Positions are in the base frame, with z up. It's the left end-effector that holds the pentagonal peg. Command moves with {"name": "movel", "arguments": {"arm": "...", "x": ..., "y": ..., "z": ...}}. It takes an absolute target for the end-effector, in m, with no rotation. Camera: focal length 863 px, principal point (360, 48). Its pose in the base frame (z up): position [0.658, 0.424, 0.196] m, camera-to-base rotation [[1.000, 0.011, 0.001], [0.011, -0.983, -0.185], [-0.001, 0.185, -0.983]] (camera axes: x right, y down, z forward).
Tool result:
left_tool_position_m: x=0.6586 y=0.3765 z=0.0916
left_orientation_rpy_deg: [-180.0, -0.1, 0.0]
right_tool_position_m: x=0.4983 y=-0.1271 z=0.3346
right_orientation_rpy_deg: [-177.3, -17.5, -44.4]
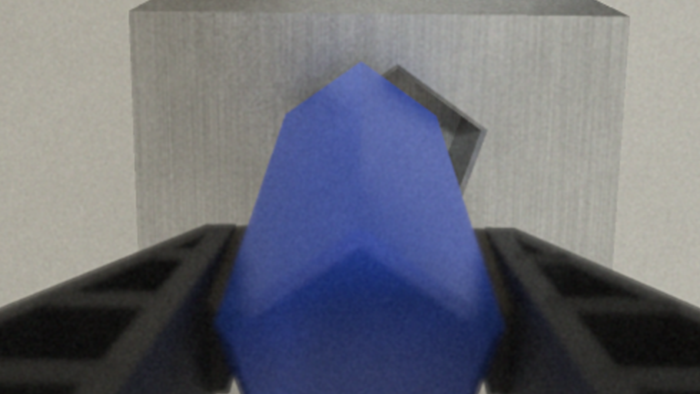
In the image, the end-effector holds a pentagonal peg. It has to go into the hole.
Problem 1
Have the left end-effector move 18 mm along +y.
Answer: {"name": "movel", "arguments": {"arm": "left", "x": 0.6586, "y": 0.3945, "z": 0.0916}}
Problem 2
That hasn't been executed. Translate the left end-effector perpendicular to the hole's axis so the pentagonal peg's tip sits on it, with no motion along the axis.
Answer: {"name": "movel", "arguments": {"arm": "left", "x": 0.6655, "y": 0.3715, "z": 0.0916}}
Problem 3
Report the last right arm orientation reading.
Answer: [-177.3, -17.5, -44.4]
